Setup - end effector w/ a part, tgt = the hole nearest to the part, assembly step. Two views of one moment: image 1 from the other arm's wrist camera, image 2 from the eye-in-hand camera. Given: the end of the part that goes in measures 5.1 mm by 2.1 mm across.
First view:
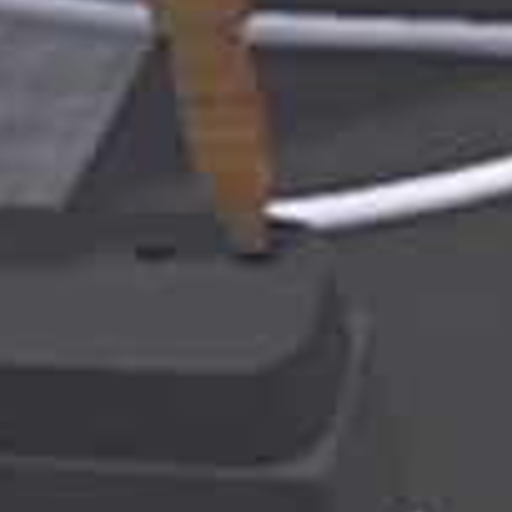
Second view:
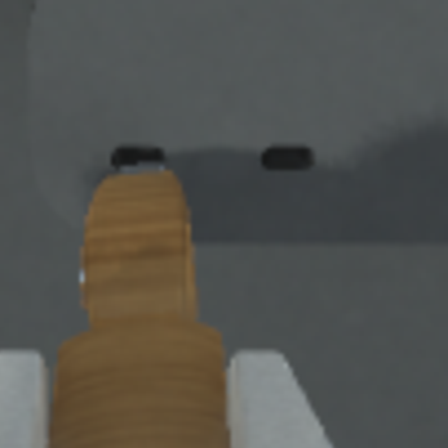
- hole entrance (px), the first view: [256, 258]
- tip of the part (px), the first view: [254, 246]
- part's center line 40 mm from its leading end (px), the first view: [199, 13]
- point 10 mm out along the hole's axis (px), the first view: [242, 206]
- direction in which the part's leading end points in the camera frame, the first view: [0.07, 0.70, 0.71]
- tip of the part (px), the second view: [141, 172]
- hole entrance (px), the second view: [138, 158]
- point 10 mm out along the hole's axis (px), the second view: [138, 191]
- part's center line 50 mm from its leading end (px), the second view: [138, 416]
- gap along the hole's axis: 1 mm
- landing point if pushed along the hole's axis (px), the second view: [141, 169]
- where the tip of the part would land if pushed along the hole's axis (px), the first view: [255, 252]

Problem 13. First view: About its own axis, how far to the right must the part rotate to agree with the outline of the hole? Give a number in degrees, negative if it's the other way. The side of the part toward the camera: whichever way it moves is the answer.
-6.5

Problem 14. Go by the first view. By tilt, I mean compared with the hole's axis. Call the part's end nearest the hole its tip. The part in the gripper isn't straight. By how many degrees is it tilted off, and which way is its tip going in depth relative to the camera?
1.7°, tip toward the camera

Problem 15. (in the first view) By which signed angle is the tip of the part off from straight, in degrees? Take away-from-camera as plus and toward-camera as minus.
-1.7°

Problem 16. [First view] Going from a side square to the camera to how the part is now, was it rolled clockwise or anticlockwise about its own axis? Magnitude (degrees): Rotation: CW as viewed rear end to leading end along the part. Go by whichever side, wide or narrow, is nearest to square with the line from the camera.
Hard to tell from this view: probably between 40.0° clockwise and 10.0° anticlockwise. I'd look again from closer, or from another side.

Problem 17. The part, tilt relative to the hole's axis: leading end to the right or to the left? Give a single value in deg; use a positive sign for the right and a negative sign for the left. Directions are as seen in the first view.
-1.2

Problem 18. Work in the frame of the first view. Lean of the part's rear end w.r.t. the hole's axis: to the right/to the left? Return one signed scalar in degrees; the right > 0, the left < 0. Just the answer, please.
1.2
